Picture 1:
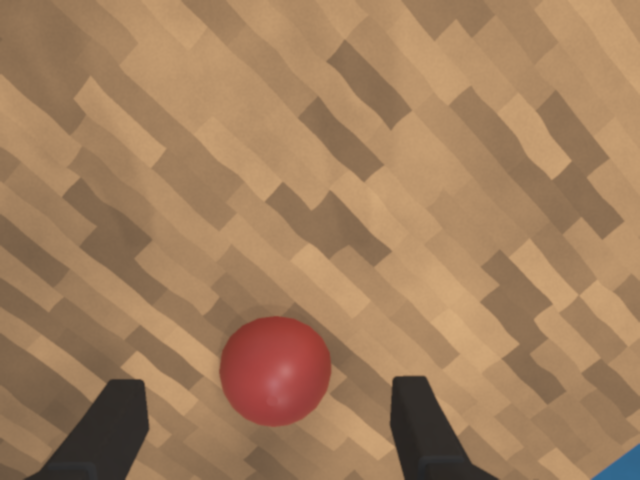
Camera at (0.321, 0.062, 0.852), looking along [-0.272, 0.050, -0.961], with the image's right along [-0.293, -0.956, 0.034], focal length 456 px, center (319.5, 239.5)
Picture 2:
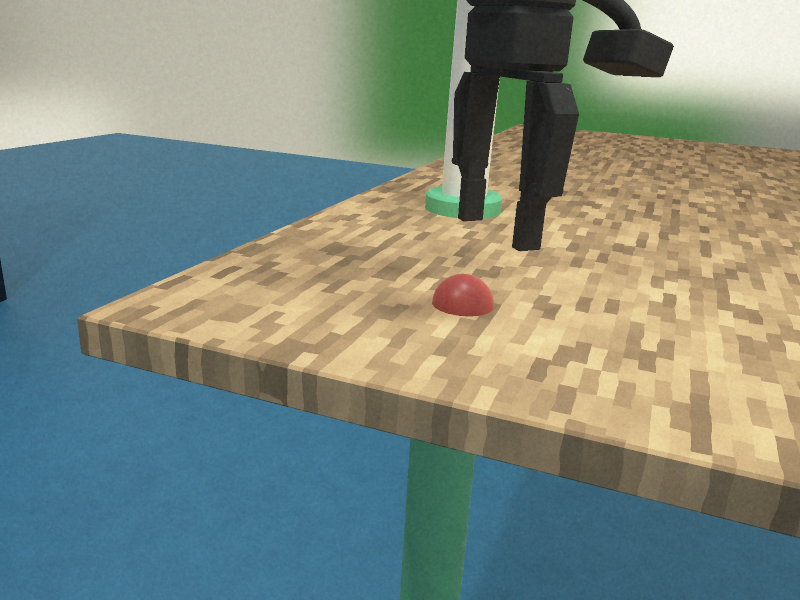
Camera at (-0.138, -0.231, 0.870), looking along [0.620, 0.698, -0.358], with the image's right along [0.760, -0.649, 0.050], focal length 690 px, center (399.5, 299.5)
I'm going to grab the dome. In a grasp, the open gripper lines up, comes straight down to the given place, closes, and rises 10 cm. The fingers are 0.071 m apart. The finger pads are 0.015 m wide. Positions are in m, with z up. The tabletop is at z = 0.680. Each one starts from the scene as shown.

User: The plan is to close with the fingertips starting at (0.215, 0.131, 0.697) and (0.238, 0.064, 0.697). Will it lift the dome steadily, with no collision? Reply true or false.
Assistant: false

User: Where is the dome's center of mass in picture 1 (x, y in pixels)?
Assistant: (274, 378)

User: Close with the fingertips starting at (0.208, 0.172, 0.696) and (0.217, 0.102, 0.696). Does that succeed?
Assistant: No
